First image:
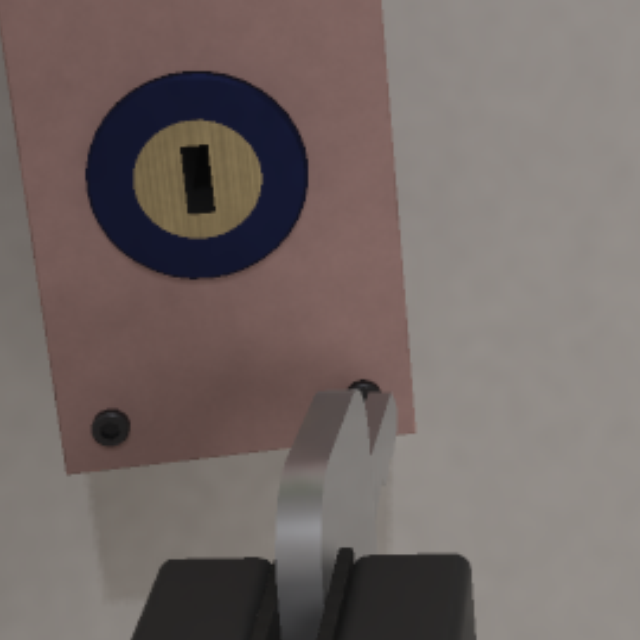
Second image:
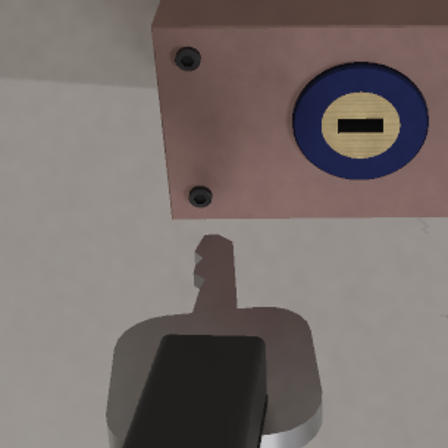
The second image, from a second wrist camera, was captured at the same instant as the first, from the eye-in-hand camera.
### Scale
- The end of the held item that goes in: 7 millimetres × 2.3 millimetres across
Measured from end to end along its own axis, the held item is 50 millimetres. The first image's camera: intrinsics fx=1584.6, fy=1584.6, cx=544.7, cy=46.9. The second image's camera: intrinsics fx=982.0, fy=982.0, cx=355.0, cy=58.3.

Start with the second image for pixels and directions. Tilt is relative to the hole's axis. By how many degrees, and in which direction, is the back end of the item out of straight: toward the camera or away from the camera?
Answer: 10°, toward the camera
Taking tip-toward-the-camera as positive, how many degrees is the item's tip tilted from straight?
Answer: -10 degrees
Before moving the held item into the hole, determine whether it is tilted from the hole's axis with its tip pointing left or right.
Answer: Left
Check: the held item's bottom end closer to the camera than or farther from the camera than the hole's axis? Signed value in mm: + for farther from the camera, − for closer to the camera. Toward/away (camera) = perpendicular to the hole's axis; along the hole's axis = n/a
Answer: 19.3
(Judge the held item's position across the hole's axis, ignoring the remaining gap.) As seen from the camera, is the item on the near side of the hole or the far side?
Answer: far
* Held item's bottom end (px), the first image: [385, 414]
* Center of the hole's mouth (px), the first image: [197, 179]
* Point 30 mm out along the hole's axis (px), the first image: [177, 300]
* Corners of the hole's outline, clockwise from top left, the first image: [179, 146], [207, 144], [215, 212], [188, 214]
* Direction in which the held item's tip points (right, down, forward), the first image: [0.02, -0.15, 0.99]
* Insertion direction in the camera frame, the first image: [-0.15, -0.27, 0.95]
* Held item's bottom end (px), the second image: [211, 240]
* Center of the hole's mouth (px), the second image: [360, 125]
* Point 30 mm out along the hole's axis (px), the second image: [365, 243]
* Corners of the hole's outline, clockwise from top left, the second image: [337, 118], [383, 118], [383, 132], [338, 133]
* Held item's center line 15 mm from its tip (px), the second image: [212, 290]
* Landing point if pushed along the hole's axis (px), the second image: [216, 209]
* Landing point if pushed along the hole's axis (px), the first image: [381, 377]
